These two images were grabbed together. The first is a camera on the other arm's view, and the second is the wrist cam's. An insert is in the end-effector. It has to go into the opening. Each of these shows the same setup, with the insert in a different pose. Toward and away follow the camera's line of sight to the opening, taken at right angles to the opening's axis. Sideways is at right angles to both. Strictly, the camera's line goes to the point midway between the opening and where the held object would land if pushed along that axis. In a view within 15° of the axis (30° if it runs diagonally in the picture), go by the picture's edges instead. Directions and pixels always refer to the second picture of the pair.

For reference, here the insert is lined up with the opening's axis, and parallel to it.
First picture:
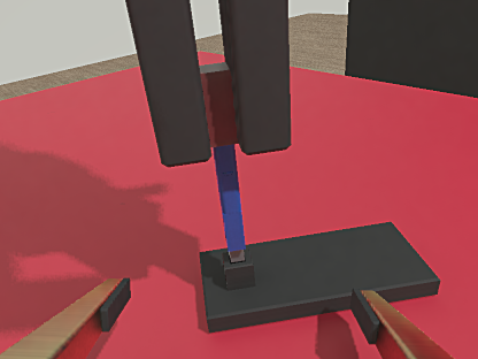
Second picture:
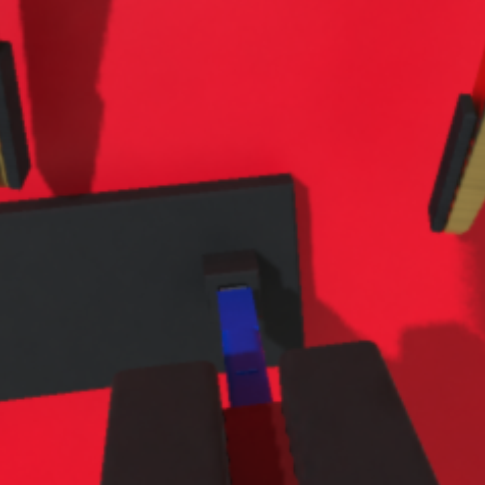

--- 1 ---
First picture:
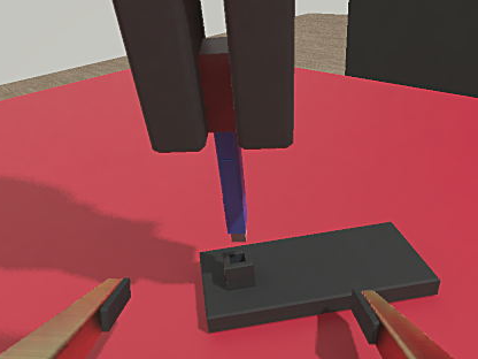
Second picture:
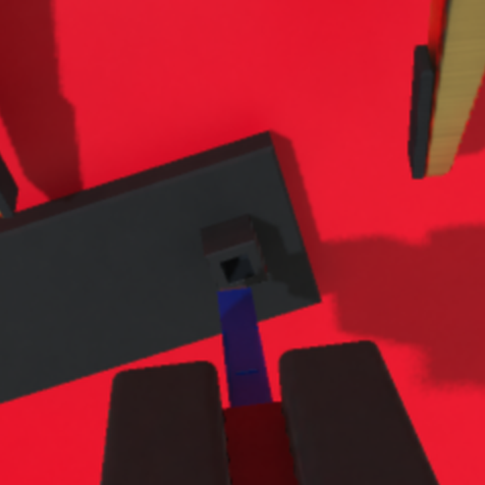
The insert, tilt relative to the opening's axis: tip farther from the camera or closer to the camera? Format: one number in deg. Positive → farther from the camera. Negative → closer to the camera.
10
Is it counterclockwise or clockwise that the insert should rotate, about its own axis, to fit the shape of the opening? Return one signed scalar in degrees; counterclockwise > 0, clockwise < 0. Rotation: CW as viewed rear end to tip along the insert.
13
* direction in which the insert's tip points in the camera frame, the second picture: [-0.15, -0.50, 0.86]
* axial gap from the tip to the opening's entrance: 7.4 mm

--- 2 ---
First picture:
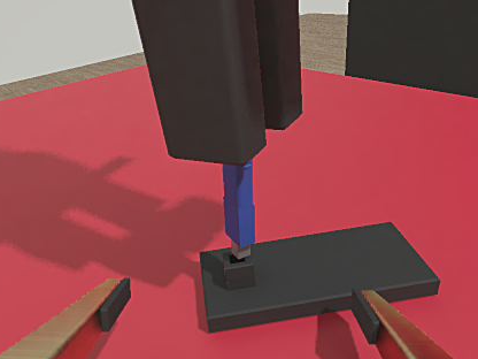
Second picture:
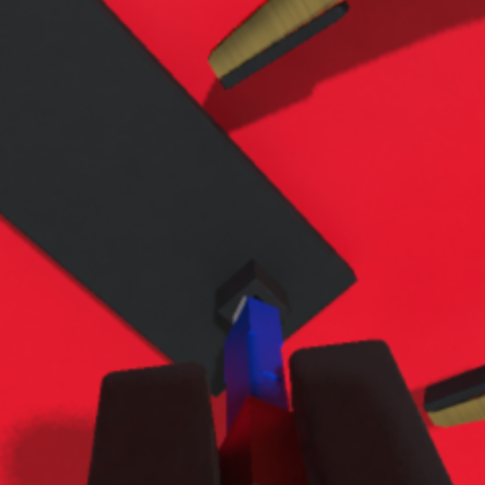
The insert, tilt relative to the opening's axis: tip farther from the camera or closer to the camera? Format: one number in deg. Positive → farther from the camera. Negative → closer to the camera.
3
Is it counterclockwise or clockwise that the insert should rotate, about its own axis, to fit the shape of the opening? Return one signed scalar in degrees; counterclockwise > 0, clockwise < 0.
-22
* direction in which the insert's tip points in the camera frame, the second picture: [-0.09, -0.44, 0.89]
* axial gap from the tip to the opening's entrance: 1.3 mm

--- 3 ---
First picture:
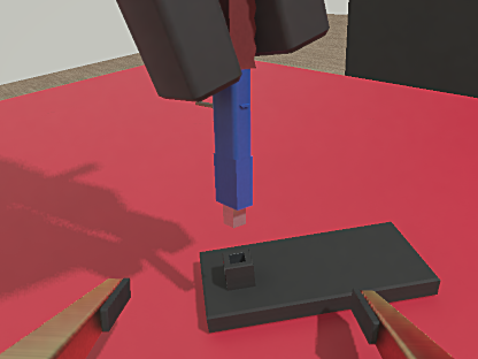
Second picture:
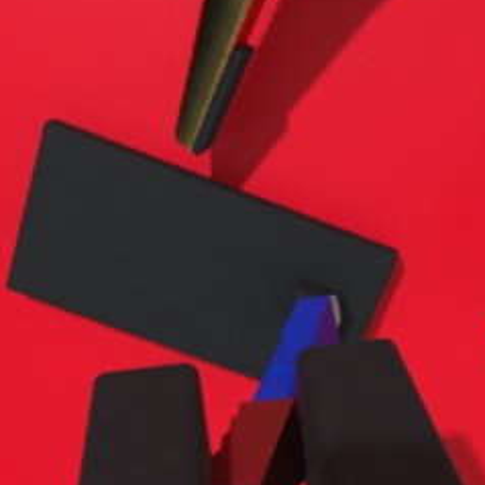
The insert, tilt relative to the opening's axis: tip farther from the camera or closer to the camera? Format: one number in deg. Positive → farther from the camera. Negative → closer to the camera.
-6
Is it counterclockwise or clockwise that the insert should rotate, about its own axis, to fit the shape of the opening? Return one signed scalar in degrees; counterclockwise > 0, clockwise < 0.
-32
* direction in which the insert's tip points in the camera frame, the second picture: [0.19, -0.45, 0.88]
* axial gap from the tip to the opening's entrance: 18.6 mm

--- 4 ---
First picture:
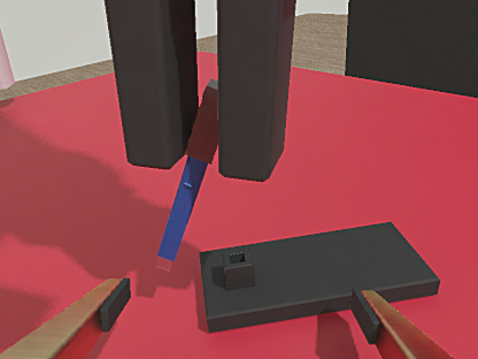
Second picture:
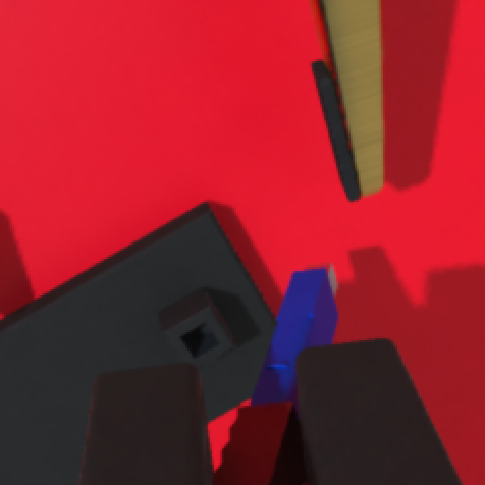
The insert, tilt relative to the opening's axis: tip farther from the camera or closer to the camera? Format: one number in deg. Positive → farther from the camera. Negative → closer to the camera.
0
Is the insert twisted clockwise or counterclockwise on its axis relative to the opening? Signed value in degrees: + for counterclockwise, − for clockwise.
-12
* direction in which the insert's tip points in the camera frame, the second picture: [0.17, -0.59, 0.79]
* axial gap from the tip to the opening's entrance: 1.7 mm
